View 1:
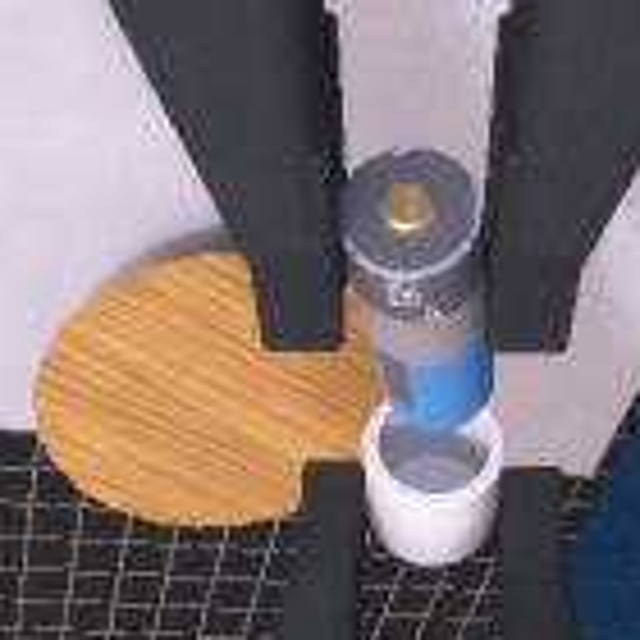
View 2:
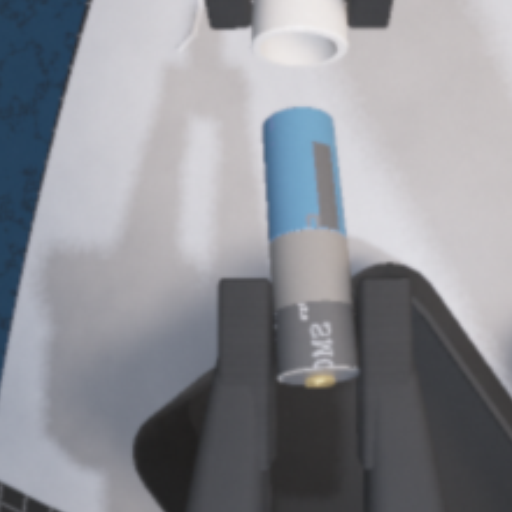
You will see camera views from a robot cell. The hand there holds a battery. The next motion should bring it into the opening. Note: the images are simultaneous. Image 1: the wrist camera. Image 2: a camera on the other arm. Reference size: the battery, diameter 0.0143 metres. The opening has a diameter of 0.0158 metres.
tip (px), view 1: (439, 379)
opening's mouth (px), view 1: (434, 442)
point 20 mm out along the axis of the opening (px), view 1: (437, 368)
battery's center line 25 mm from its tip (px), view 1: (425, 306)
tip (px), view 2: (297, 124)
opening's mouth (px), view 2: (299, 49)
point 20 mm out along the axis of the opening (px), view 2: (299, 143)
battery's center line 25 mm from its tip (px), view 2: (308, 242)
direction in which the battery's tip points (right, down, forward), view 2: [-0.08, -0.86, 0.50]
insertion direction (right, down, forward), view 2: [0.00, -0.95, 0.32]
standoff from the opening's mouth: 15.8 mm
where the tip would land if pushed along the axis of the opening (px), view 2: (297, 51)
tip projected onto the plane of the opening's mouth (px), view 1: (437, 437)
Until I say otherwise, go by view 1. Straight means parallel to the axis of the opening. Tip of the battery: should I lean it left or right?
Left.
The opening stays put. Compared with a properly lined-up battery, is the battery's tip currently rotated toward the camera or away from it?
The tip is rotated 12° away from the camera.
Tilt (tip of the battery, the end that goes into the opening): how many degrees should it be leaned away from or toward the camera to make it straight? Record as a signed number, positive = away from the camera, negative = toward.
-12°
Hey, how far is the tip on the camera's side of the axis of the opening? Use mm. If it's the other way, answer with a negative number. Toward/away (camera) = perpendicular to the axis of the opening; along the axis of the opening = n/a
-0.8
